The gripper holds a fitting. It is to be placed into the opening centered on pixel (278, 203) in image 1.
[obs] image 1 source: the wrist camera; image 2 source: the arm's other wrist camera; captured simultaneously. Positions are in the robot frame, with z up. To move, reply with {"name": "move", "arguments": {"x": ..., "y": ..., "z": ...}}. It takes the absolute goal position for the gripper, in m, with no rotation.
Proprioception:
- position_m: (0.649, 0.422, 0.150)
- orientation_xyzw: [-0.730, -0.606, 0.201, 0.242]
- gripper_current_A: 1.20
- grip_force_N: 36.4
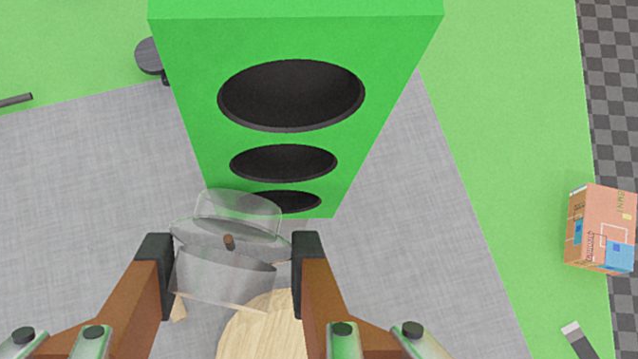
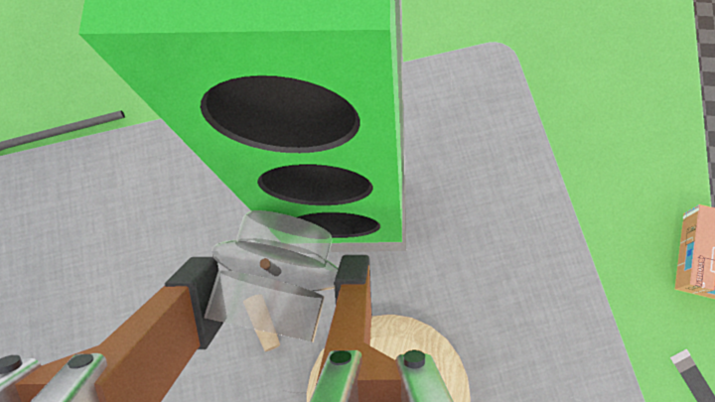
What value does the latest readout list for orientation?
[-0.730, -0.606, 0.201, 0.242]
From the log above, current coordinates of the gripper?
(0.649, 0.422, 0.150)
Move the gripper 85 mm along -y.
{"name": "move", "arguments": {"x": 0.649, "y": 0.337, "z": 0.150}}
